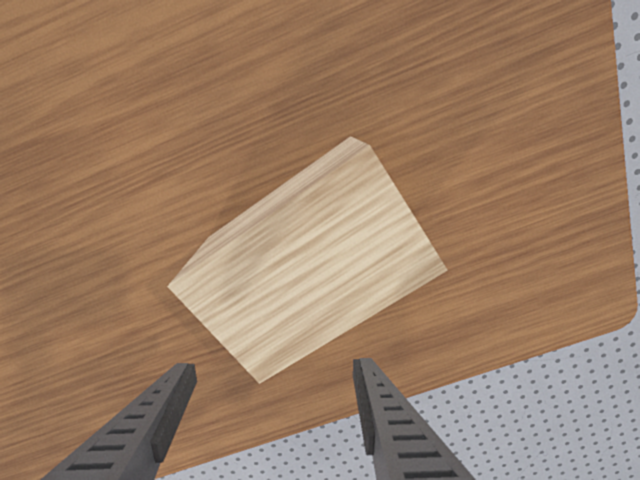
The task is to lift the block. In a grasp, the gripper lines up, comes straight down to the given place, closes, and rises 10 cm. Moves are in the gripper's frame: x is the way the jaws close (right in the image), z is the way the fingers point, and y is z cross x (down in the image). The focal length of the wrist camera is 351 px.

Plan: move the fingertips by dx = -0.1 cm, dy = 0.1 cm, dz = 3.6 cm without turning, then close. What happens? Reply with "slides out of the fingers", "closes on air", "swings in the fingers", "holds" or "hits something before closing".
slides out of the fingers
